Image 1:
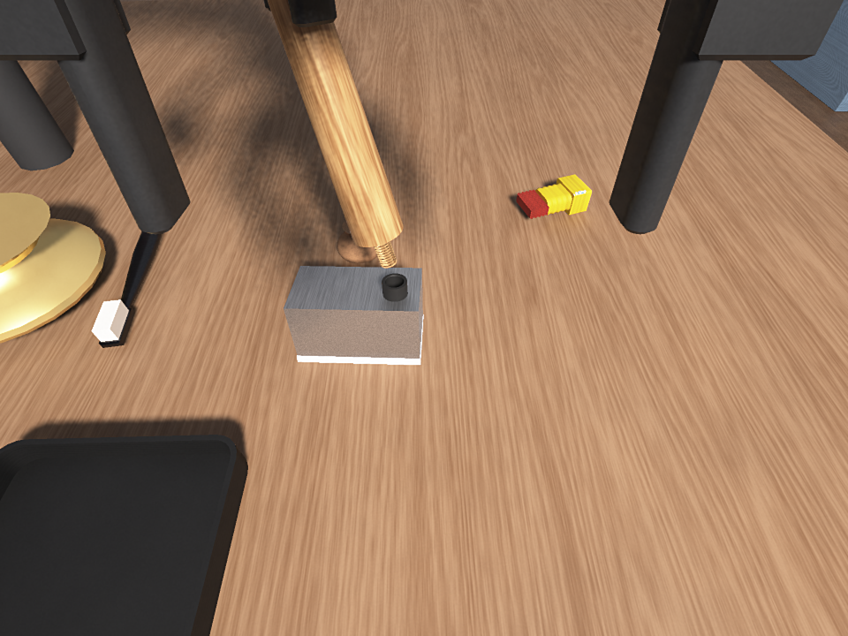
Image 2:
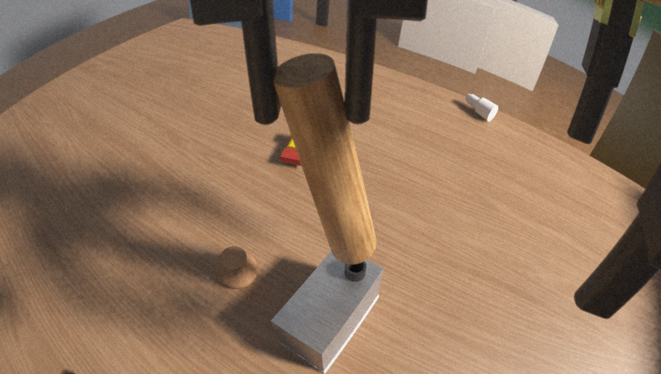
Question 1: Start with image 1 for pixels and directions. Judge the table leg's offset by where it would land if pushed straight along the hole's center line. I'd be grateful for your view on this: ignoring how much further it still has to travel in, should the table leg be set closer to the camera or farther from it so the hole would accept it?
farther
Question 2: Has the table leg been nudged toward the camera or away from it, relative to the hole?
Toward it
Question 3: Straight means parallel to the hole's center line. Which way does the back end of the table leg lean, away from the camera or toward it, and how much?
Away from the camera, 5 degrees.
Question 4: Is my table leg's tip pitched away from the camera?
No.
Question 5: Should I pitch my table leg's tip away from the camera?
Yes.
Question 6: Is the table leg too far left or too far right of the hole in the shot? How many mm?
Left, 1.9 mm
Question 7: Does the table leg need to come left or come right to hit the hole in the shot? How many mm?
Right, 1.9 mm
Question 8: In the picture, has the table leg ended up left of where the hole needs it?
Yes
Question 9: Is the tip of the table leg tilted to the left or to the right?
The tip is tilted to the right.
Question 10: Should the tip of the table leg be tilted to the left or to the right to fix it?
The tip should be tilted to the left.
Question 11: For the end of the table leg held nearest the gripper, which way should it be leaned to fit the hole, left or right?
right
